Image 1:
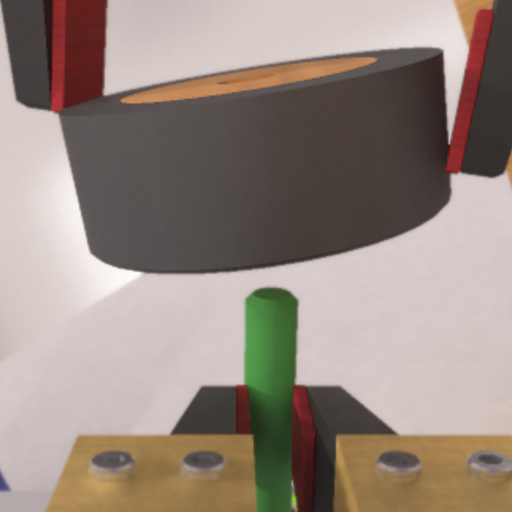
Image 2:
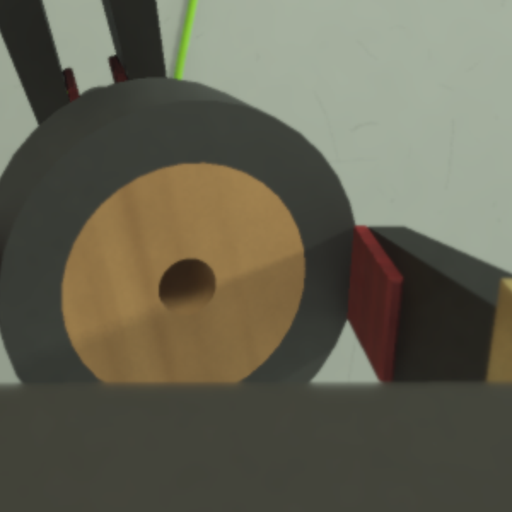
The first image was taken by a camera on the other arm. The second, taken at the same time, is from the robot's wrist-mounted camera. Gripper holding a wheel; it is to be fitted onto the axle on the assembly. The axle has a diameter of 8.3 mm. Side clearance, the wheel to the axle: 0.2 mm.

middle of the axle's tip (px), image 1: x=271, y=293
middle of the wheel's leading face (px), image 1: x=266, y=218
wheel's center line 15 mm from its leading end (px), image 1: x=252, y=116
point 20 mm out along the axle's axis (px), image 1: x=274, y=161
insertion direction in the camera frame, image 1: [0.00, 0.92, 0.40]
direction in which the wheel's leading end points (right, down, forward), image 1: [0.15, 0.91, 0.38]
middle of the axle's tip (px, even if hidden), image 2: x=134, y=214
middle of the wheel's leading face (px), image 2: x=148, y=241
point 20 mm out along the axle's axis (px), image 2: x=148, y=257
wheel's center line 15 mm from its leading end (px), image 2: x=176, y=274
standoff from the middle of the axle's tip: 11.5 mm
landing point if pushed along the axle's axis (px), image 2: x=140, y=218
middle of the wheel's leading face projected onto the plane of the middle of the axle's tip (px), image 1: x=265, y=291

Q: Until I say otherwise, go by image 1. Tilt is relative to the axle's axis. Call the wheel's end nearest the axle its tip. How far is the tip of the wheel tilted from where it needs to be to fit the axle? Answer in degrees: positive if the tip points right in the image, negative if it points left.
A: +8.8°

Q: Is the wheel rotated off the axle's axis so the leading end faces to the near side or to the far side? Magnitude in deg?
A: 0.7° to the near side

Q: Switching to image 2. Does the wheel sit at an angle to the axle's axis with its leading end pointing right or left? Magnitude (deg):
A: 8.7° left
